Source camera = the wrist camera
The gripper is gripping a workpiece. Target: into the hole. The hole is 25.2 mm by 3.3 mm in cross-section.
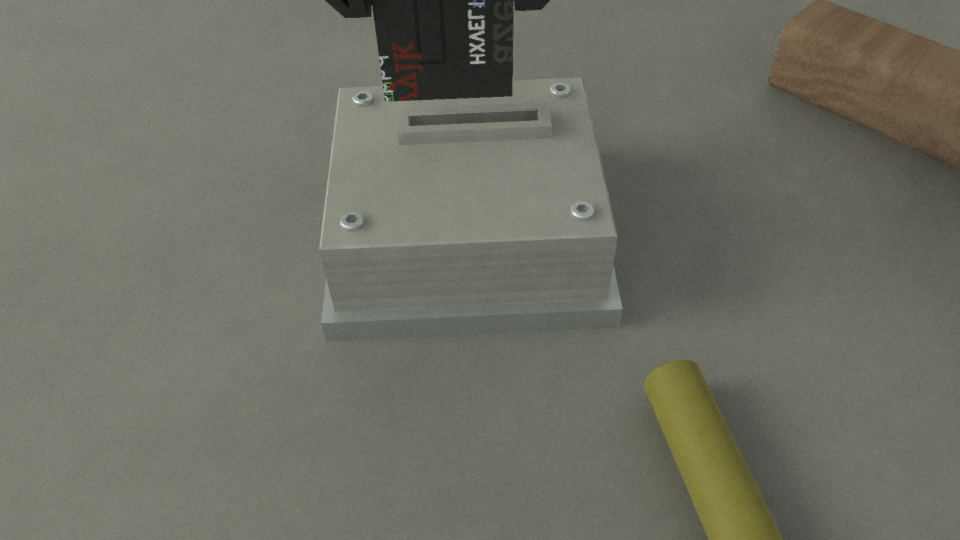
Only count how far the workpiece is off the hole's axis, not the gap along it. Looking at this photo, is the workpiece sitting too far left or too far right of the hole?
It's sitting too far left.

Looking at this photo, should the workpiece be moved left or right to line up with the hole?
It should be moved right.

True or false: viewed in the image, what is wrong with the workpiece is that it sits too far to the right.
False
